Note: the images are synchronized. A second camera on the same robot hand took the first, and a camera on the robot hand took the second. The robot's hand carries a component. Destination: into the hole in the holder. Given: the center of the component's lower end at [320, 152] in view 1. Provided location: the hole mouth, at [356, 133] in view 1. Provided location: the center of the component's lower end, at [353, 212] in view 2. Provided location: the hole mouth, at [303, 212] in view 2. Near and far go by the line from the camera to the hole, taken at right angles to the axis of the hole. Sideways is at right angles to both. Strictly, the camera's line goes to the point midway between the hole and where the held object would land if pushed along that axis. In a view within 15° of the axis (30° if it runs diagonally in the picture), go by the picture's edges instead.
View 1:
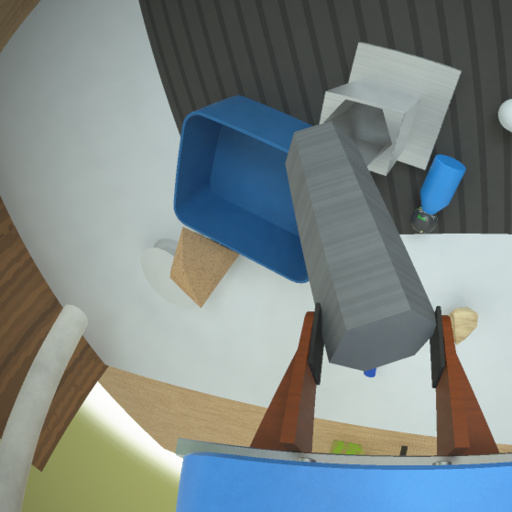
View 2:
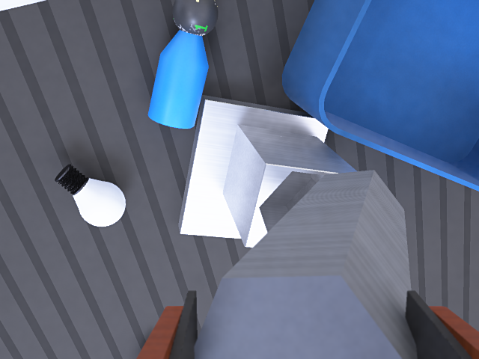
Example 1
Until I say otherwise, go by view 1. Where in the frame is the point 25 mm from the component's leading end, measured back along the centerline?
[328, 176]

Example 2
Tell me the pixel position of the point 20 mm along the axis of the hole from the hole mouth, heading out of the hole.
[345, 142]

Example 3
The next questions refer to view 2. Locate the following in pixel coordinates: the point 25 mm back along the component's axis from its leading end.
[348, 228]

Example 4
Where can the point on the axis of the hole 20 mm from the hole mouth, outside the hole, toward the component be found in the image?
[320, 234]

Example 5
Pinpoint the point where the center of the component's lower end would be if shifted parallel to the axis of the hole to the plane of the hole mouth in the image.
[336, 194]

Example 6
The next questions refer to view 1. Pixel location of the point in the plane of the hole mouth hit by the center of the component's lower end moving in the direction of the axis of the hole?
[331, 143]

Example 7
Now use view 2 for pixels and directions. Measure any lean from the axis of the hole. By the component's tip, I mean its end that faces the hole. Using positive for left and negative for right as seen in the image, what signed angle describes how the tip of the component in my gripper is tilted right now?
-14.3°

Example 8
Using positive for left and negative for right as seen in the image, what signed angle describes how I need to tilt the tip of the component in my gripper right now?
14.3°

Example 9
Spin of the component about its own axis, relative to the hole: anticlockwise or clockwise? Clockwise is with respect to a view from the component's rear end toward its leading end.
anticlockwise

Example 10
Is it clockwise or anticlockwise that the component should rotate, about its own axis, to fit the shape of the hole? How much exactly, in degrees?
21.6 degrees clockwise

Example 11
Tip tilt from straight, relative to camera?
30.9° away from the camera.

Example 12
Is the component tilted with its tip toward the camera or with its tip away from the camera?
It's tilted 30.9° with its tip away from the camera.
